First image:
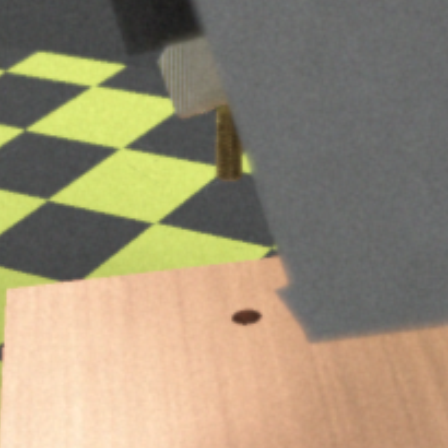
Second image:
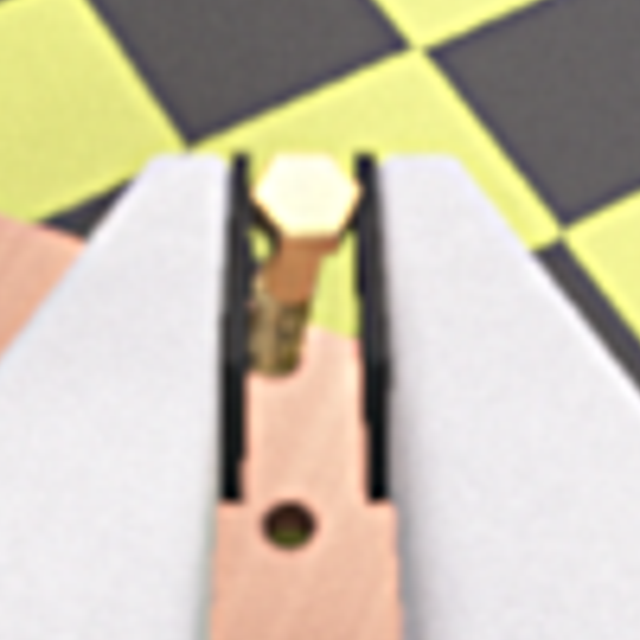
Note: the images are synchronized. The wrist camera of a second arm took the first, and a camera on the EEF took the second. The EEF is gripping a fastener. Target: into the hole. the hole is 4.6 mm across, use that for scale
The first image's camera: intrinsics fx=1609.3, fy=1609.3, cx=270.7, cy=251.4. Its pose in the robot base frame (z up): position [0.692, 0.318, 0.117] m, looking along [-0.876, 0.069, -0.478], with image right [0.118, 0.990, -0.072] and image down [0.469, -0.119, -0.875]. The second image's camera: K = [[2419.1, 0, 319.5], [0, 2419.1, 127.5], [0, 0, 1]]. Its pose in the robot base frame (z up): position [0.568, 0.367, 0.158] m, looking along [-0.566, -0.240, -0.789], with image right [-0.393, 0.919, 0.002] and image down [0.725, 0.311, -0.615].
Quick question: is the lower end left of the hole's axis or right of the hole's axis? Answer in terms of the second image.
Left
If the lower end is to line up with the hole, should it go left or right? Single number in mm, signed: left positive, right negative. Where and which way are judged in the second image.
-0.8
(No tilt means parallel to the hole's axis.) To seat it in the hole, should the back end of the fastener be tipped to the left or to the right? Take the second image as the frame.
left
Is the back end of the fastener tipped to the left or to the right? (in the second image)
right
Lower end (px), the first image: [228, 175]
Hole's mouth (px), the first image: [246, 317]
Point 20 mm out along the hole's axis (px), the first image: [235, 197]
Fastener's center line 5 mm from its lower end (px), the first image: [229, 142]
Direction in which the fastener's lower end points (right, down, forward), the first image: [-0.03, 0.90, 0.44]
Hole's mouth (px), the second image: [288, 525]
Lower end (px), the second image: [274, 358]
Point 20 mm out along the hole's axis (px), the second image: [286, 386]
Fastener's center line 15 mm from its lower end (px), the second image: [298, 234]
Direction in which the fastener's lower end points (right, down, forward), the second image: [-0.12, 0.60, 0.79]
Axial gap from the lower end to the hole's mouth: 23.8 mm
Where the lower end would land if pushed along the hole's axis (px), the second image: [278, 527]
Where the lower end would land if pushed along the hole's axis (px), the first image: [242, 319]
